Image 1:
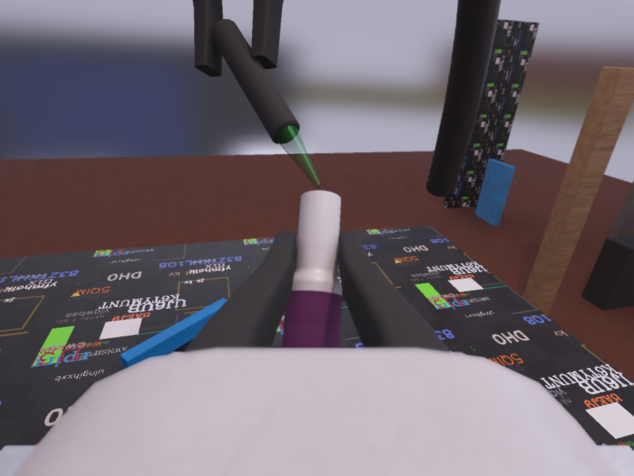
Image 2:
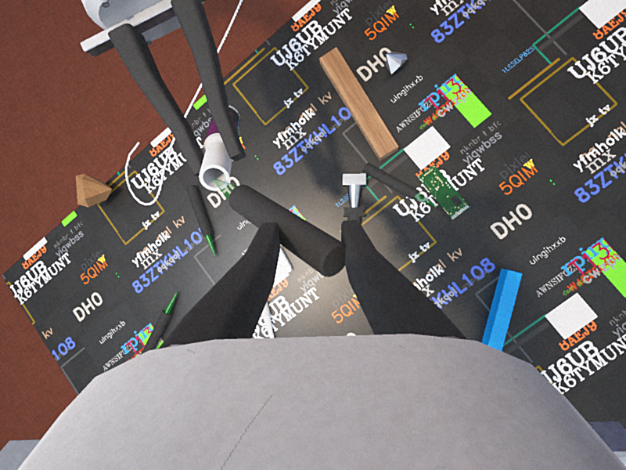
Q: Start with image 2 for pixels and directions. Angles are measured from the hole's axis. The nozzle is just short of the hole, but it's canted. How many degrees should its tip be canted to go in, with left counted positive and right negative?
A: -27°

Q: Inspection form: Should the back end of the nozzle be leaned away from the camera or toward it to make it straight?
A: The back end should be leaned 18° away from the camera.

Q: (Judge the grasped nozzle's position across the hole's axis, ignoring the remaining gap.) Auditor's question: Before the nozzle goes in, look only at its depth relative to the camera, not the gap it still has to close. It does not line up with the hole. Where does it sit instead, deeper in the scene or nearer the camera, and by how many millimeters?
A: Nearer the camera, 1 mm

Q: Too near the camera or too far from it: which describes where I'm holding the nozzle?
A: Too near the camera.
